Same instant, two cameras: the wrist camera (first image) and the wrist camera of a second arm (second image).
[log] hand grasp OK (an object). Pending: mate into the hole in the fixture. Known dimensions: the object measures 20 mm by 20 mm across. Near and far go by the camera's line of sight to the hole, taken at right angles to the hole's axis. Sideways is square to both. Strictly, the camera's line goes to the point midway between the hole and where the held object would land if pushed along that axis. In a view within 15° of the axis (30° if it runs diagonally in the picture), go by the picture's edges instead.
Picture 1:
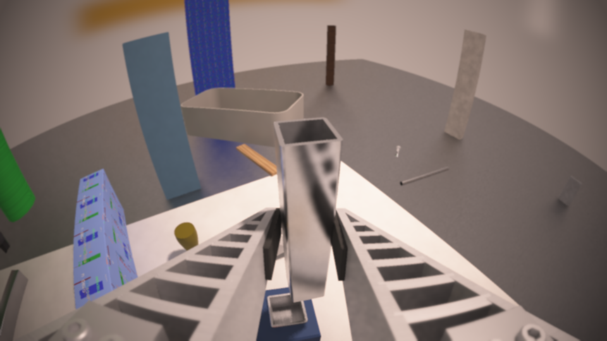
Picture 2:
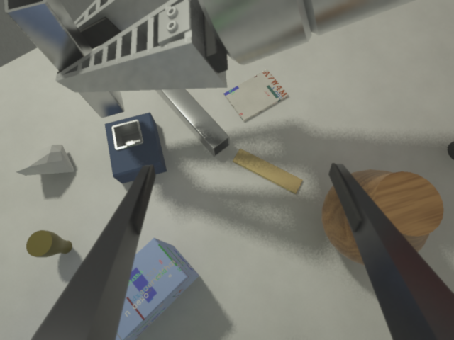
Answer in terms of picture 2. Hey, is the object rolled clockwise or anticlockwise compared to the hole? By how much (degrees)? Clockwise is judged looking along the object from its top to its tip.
anticlockwise, 1°

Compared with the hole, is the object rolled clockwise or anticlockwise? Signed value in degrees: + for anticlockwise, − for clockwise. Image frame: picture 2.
1

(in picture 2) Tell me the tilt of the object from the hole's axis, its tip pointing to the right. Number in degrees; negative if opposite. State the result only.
1

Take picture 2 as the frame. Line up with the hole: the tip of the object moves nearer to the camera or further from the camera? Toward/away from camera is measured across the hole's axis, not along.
nearer

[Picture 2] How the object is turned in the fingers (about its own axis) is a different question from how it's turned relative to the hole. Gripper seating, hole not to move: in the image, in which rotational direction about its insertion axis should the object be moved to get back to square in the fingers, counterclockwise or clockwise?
Clockwise
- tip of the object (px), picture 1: (305, 285)
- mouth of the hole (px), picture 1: (286, 308)
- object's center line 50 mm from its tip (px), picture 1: (305, 232)
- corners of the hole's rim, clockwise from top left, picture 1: (269, 297), (299, 293), (305, 319), (273, 324)
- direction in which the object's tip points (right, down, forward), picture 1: [0.00, 0.83, 0.56]
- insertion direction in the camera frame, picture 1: [0.00, 0.82, 0.57]
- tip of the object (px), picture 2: (110, 104)
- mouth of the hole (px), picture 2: (127, 134)
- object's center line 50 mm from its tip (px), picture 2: (79, 63)
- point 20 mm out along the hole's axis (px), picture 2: (118, 123)
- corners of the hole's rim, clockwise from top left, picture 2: (113, 127), (136, 121), (140, 141), (116, 148)
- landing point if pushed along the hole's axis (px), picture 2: (124, 122)
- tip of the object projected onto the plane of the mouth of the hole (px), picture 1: (304, 304)
